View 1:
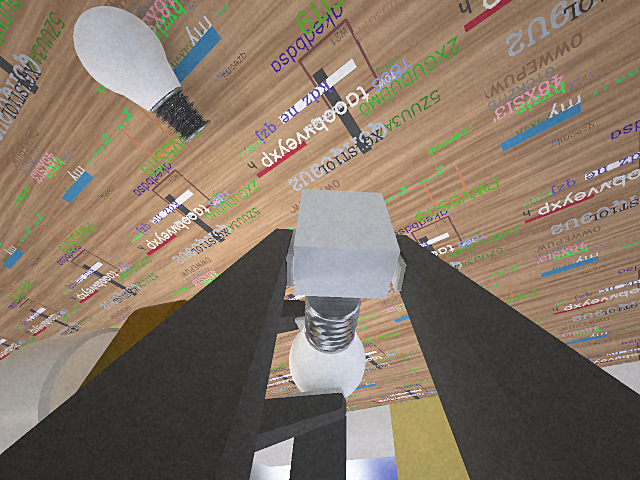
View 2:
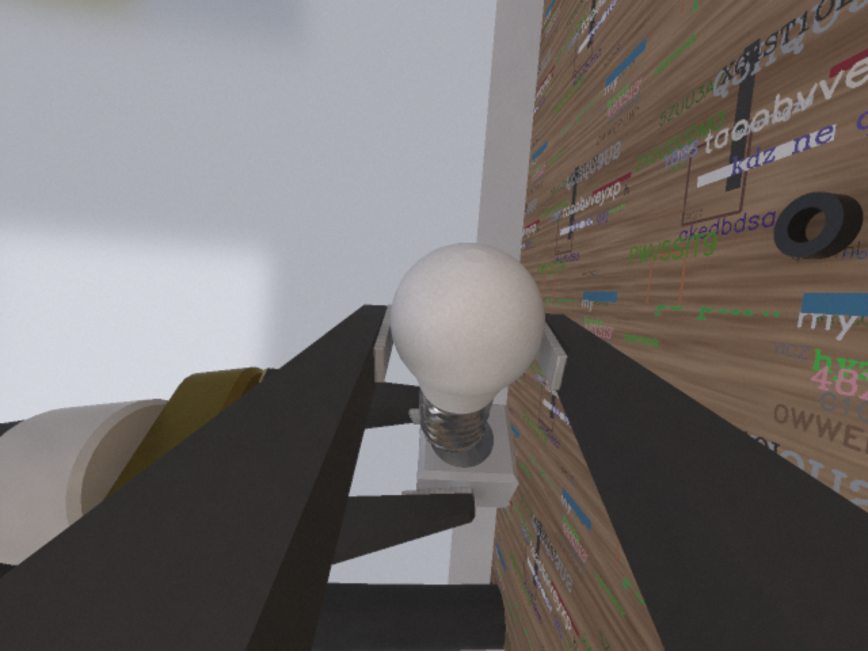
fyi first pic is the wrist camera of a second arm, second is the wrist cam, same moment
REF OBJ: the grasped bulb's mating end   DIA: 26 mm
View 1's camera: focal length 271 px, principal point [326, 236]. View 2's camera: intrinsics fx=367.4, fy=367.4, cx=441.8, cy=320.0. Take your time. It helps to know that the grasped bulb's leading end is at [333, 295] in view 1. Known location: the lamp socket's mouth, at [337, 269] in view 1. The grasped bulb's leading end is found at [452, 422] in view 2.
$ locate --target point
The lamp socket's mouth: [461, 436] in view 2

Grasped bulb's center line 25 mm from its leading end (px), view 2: [458, 382]
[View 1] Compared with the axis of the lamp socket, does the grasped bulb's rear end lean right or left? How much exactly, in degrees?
1 degree right
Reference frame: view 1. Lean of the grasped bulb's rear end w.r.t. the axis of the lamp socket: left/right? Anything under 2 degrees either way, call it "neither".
neither
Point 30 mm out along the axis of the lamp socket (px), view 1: [332, 311]
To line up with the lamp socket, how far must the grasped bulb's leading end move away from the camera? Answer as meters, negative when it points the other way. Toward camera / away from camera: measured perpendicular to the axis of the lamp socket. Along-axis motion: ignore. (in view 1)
0.0051
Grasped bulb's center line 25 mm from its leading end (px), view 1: [330, 328]
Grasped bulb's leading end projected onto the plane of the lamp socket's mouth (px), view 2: [449, 438]
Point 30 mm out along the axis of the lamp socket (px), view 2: [471, 392]
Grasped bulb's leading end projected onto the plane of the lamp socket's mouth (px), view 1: [335, 278]
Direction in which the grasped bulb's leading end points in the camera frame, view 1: [0.05, -0.80, -0.60]
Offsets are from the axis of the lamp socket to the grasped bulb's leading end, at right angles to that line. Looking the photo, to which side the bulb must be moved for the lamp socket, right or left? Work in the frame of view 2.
Right
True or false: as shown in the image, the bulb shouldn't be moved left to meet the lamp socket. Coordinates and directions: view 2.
True
